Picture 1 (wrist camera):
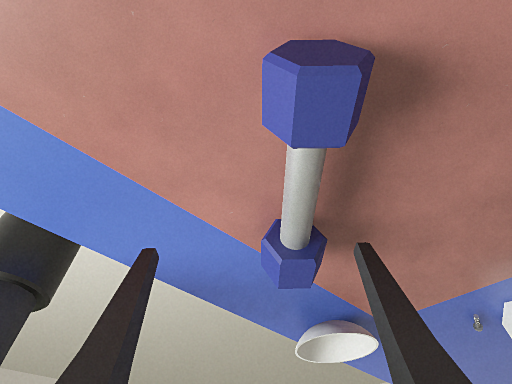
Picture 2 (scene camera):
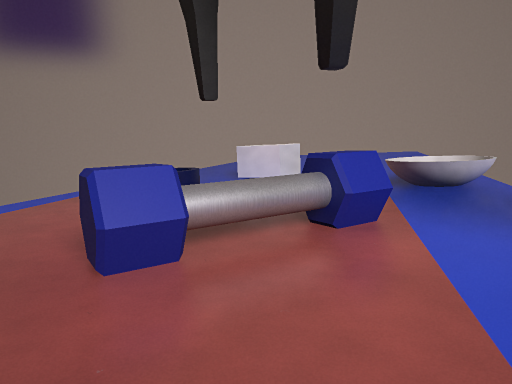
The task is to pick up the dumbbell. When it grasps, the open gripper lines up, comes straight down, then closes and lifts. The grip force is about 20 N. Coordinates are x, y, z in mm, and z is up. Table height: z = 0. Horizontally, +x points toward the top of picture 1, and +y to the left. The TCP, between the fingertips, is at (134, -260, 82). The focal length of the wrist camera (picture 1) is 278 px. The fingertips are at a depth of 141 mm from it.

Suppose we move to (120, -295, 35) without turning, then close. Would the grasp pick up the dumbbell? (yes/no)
no

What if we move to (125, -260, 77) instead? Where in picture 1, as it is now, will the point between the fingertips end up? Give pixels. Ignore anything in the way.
(256, 251)

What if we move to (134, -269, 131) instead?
(282, 354)

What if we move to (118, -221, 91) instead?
(181, 282)

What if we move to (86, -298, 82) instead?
(316, 294)
